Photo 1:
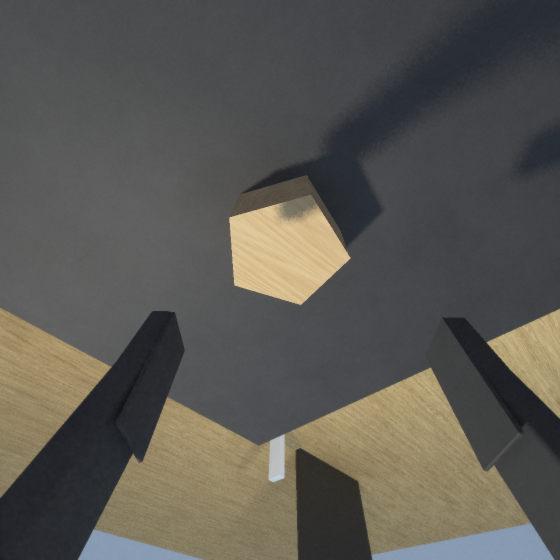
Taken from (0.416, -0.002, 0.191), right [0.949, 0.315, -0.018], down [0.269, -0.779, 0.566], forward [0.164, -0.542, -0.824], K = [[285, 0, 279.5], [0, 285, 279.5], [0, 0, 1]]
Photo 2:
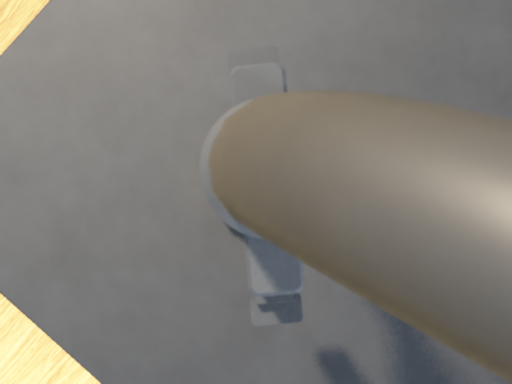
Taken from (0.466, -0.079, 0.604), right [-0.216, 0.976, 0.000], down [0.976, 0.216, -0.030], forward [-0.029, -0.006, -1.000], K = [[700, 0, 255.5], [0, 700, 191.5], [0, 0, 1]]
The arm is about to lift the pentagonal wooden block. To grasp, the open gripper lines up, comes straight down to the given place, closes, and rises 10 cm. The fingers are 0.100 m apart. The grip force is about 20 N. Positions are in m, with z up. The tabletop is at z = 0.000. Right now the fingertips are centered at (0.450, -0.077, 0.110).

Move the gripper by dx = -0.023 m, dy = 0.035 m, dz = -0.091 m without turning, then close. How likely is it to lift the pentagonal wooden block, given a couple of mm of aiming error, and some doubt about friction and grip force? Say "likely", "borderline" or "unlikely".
unlikely

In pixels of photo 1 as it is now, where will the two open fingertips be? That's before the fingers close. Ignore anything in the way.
(195, 170) and (367, 173)

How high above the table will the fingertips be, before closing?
0.020 m
